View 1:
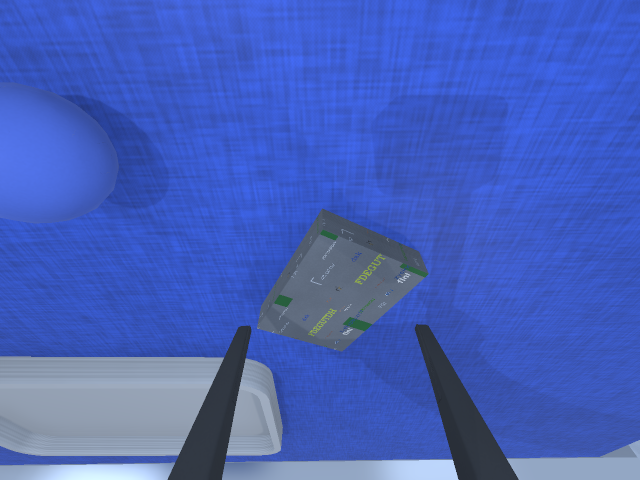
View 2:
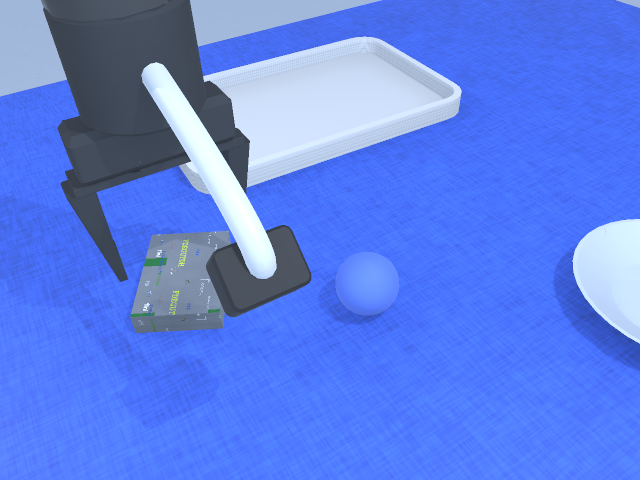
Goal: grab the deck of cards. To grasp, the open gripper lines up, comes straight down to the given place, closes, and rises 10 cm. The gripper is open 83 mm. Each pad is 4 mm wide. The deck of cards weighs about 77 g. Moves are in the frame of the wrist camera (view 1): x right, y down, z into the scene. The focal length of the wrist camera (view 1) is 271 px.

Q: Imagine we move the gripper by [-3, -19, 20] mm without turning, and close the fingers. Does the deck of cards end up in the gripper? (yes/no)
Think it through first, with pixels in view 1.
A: Open fingertips: [254, 282] and [398, 281]
Their height above the table: 9 mm
Way in: a finger hits the deck of cards at [402, 294].
Answer: no
